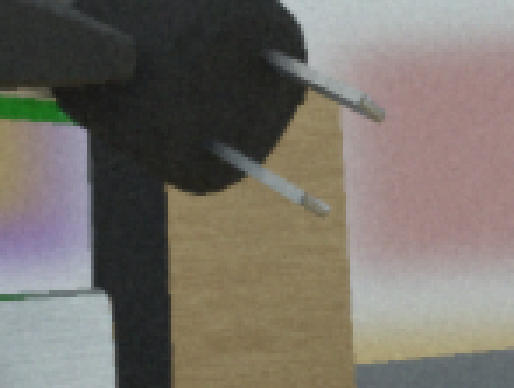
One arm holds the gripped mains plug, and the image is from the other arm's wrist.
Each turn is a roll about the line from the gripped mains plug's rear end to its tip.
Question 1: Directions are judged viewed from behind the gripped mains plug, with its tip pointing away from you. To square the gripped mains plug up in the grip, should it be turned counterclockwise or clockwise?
clockwise
